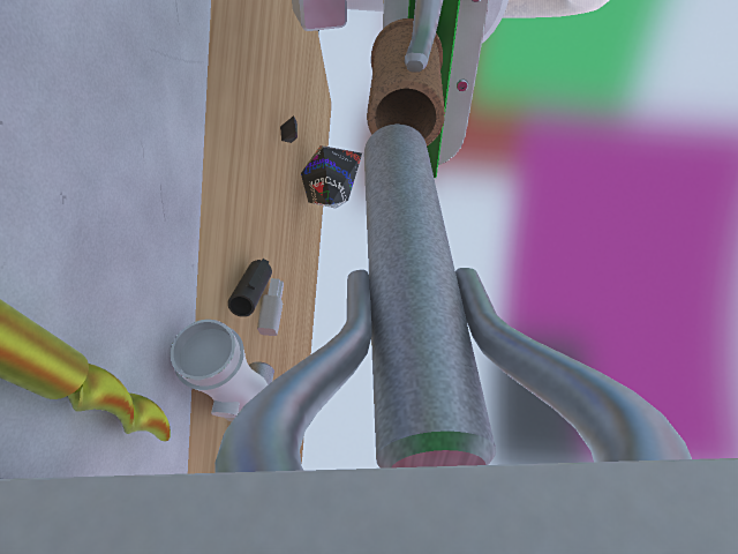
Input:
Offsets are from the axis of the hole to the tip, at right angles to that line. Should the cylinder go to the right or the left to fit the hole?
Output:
It should go to the right.
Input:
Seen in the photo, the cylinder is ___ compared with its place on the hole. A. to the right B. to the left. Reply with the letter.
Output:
B
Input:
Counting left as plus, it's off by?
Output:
2.8 mm
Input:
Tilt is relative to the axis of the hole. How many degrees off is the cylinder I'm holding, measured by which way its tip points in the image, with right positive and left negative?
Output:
-5°
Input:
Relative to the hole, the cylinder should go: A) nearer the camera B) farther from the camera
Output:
A
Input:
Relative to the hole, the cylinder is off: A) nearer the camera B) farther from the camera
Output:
B
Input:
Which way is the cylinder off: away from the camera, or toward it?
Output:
away
